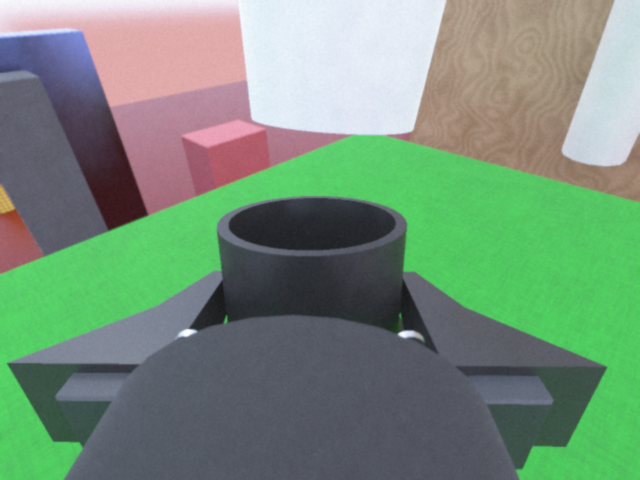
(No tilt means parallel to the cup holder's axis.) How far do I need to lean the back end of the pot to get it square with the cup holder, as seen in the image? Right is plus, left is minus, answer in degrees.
-4°
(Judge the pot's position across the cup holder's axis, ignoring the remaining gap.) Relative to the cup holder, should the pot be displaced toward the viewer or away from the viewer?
Toward the viewer
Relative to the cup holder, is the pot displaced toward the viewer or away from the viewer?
Away from the viewer
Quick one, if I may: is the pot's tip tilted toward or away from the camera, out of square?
Away
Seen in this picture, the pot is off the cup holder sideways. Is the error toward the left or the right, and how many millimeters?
Toward the right, 5.6 mm
